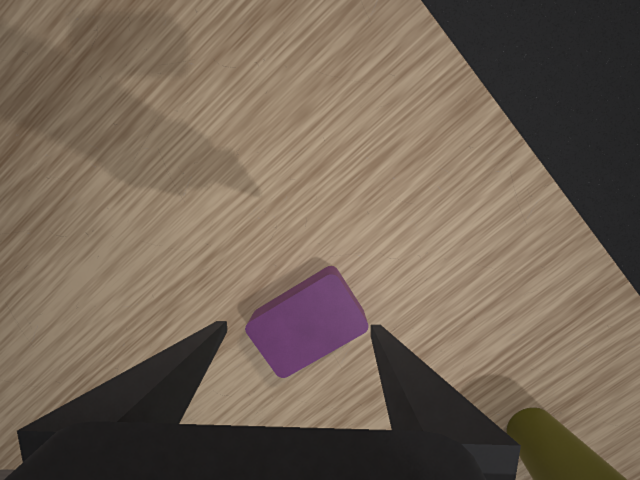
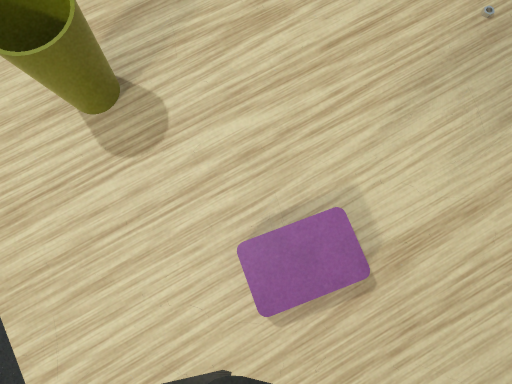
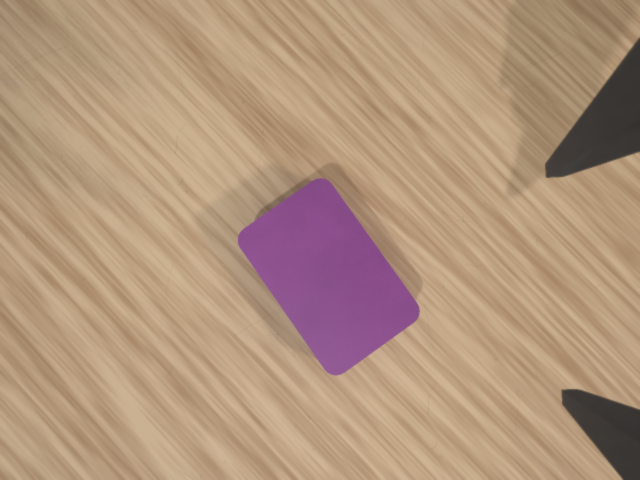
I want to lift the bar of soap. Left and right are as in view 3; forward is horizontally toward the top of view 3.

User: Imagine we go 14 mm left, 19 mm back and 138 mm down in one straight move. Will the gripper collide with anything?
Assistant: No.
